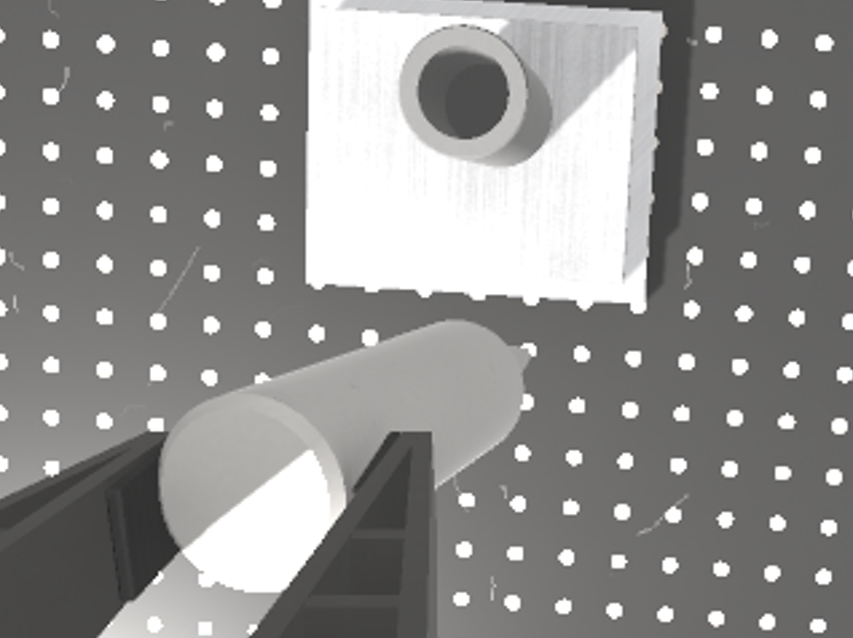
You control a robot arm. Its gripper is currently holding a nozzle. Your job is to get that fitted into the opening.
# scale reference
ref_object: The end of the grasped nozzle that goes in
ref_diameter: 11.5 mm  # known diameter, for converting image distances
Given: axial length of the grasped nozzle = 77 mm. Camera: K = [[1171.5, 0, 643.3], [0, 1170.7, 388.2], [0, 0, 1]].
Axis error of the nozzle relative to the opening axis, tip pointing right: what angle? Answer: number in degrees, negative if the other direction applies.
11
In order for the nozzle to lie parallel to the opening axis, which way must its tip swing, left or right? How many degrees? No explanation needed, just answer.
11° left
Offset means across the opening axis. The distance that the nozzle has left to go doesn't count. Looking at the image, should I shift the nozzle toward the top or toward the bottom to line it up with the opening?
Shift it toward the top of the image.
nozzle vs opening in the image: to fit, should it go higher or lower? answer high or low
high
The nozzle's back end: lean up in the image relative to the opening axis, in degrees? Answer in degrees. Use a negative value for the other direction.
-1
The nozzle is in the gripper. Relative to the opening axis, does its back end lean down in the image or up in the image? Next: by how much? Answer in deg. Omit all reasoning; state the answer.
1° down
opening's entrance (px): (463, 92)
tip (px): (523, 355)
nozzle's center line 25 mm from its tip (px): (464, 385)
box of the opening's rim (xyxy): [417, 45, 508, 139]
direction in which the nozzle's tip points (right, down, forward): [0.19, -0.18, 0.97]
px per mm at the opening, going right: 6.1
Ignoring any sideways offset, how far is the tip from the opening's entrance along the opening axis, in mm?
Can't tell exactly when looking along the axis: probably 25 to 46 mm. A side view would settle it.
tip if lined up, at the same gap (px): (426, 71)
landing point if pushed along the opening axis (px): (543, 330)
